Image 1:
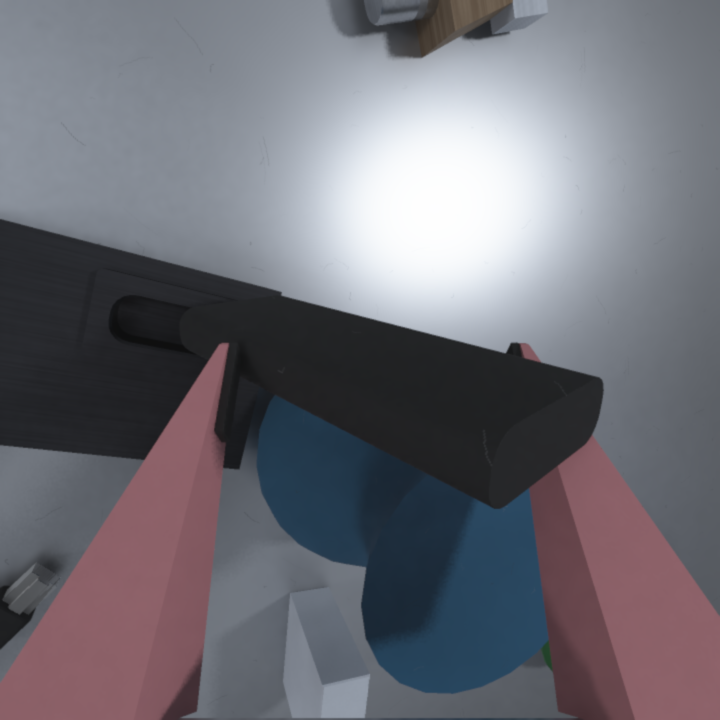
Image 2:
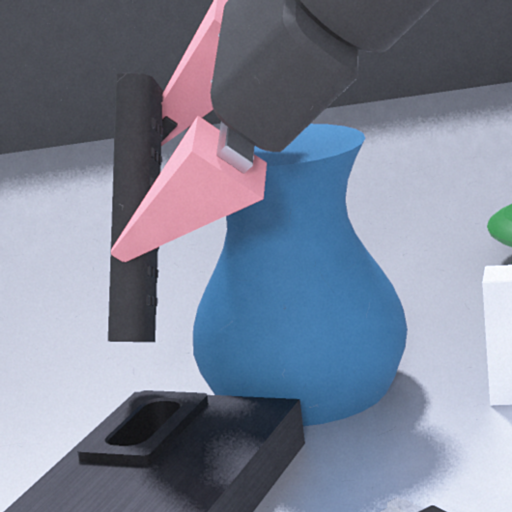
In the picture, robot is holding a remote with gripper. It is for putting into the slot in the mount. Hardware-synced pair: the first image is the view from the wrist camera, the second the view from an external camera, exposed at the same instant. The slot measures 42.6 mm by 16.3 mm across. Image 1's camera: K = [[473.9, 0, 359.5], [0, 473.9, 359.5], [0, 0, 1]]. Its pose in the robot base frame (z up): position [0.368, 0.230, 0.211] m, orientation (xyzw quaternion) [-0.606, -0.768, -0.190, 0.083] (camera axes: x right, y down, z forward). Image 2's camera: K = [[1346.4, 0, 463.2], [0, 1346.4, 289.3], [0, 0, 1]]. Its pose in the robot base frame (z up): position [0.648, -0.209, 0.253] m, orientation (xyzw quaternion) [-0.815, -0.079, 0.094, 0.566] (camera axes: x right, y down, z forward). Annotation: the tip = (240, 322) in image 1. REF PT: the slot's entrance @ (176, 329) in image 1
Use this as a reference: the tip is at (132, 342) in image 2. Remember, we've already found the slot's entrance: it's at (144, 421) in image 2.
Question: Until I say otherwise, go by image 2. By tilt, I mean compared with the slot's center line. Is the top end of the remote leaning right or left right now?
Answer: Right

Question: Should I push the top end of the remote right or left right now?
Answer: Left

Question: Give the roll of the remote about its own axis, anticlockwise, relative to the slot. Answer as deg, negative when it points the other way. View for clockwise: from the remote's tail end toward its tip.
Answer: 19

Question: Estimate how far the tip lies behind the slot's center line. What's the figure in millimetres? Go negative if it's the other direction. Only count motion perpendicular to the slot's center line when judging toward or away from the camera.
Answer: 20.6

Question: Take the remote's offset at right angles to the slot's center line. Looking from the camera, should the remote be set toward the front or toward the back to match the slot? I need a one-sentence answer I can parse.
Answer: It should be set toward the front.

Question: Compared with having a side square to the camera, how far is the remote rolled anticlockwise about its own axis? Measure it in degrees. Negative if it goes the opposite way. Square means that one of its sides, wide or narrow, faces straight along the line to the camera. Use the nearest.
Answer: -9

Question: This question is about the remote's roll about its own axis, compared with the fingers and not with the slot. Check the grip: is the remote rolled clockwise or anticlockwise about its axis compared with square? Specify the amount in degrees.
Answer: Clockwise, 1 degree

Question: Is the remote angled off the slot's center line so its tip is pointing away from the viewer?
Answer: No

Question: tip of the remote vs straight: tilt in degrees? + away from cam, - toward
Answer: -21°
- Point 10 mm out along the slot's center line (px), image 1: (176, 333)
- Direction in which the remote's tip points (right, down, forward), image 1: [-0.68, -0.24, 0.69]
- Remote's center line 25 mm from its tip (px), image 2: (134, 281)
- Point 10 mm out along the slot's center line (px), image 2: (141, 398)
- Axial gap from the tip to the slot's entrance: 26.7 mm
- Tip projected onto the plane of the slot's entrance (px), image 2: (141, 401)
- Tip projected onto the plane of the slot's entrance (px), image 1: (231, 313)
